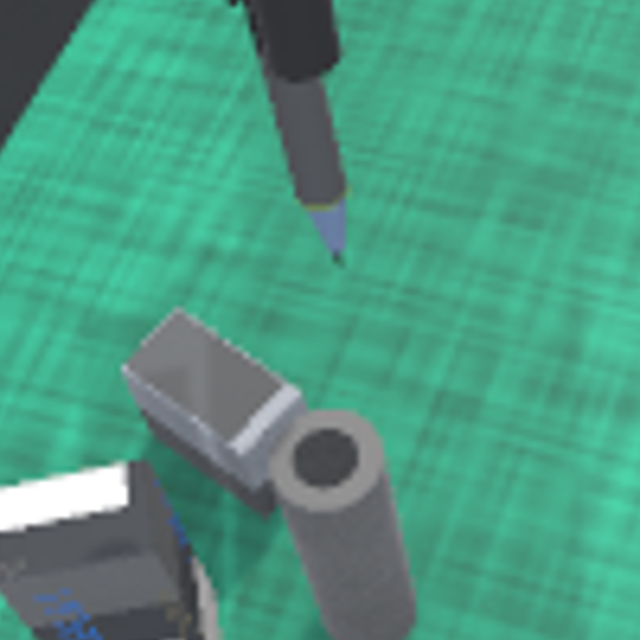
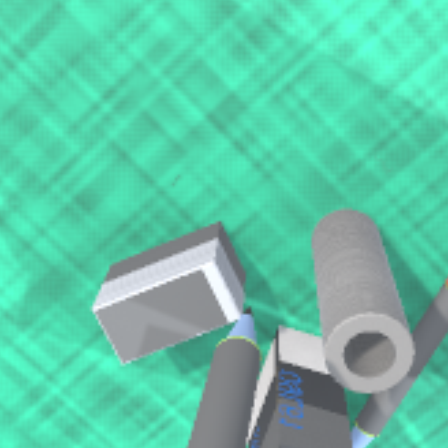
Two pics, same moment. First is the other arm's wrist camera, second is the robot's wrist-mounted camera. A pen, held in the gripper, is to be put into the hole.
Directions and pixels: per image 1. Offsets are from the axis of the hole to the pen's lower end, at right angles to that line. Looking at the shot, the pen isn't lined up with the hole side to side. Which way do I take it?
Left

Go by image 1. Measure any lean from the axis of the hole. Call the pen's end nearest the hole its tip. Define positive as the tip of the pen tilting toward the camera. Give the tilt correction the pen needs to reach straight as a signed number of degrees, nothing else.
-4.4

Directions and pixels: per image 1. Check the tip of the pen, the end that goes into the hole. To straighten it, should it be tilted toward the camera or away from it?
Away from it

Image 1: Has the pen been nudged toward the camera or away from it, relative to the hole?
Away from it

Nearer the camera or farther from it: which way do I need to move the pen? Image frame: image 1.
Nearer the camera.

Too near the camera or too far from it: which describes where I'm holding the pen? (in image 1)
Too far from it.
